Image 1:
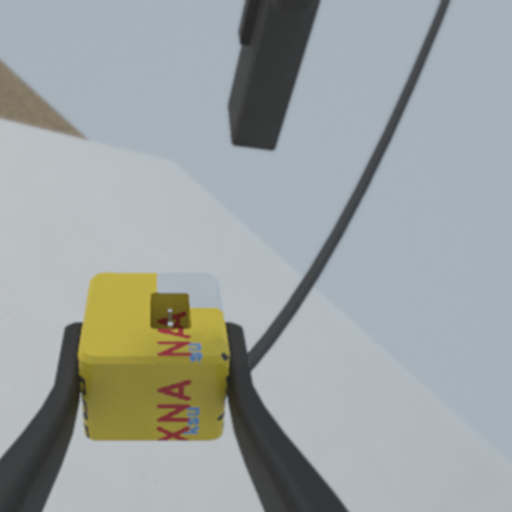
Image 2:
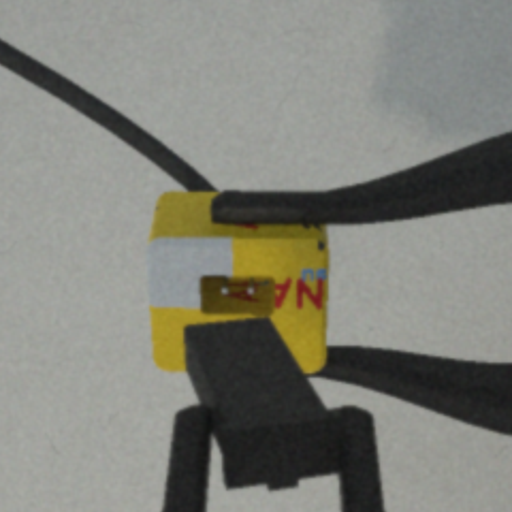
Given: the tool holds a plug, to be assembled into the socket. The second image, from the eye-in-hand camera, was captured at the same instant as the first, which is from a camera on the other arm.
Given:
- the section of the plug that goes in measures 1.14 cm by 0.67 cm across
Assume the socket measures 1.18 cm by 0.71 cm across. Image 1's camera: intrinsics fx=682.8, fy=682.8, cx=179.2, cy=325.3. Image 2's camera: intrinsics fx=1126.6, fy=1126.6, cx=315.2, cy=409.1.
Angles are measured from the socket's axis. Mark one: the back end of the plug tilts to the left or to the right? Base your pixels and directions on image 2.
right
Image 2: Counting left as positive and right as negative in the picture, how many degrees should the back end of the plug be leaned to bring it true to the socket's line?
14°
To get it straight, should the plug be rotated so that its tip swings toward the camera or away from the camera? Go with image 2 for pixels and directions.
Toward the camera
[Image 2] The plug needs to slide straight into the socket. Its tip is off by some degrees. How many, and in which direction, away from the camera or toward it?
8 degrees, away from the camera.
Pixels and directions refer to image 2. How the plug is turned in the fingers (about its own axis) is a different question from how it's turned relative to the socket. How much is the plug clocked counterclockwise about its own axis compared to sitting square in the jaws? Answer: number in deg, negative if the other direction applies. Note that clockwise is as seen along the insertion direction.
1
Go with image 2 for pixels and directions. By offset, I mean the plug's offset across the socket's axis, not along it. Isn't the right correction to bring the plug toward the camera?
No
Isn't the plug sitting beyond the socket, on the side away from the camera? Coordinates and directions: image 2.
No
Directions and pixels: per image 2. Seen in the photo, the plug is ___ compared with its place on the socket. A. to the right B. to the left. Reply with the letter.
B
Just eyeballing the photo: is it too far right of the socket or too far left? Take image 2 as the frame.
It's too far left.
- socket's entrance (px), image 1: x=170, y=310
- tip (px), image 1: x=250, y=127
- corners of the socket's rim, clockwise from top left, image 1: x=150, y=292, x=188, y=292, x=191, y=329, x=149, y=329
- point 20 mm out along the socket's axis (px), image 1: x=172, y=205
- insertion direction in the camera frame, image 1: [-0.02, 0.82, 0.57]
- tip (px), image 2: x=227, y=343
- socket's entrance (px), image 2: x=237, y=295
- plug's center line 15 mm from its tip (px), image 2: x=254, y=395
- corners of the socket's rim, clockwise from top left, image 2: x=199, y=275, x=274, y=276, x=274, y=315, x=200, y=314
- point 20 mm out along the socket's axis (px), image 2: x=233, y=364
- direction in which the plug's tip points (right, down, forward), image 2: [-0.28, -0.46, 0.85]
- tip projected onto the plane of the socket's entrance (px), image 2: x=235, y=229
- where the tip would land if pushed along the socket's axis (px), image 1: x=235, y=310
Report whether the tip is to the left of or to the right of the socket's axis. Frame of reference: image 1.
right
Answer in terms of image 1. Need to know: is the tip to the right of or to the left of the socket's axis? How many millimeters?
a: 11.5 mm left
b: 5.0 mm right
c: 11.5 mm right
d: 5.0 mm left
c
